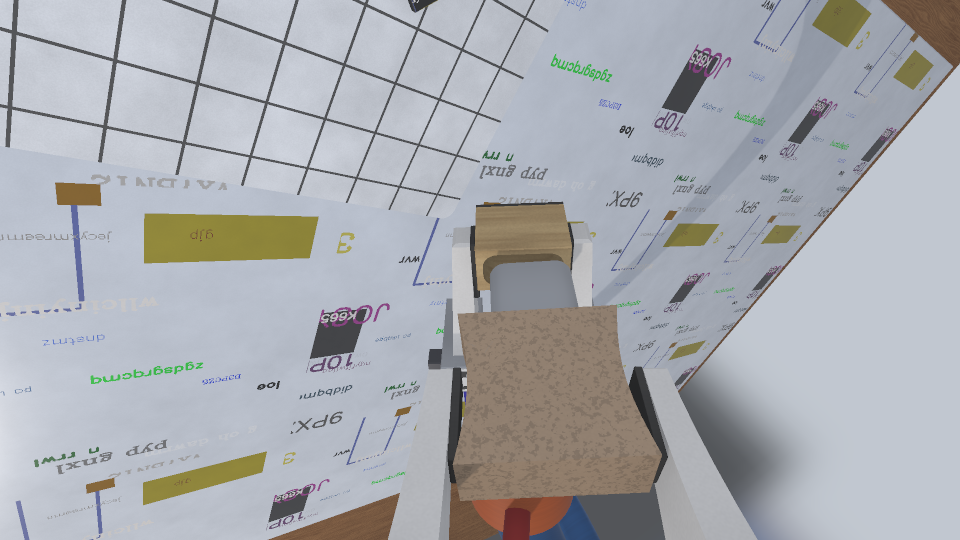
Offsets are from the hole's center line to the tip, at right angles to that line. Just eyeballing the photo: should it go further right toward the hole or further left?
It should go further left.
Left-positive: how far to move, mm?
2 mm
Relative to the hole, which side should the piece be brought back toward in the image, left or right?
Left
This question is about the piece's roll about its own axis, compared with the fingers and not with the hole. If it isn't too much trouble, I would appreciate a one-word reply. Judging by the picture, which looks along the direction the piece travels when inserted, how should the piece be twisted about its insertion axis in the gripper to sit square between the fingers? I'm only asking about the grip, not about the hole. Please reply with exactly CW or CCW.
CW
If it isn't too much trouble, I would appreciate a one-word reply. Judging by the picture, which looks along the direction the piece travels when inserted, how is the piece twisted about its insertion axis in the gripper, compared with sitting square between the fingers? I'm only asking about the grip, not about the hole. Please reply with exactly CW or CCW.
CCW
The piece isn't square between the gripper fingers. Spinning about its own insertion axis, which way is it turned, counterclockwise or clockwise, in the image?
counterclockwise
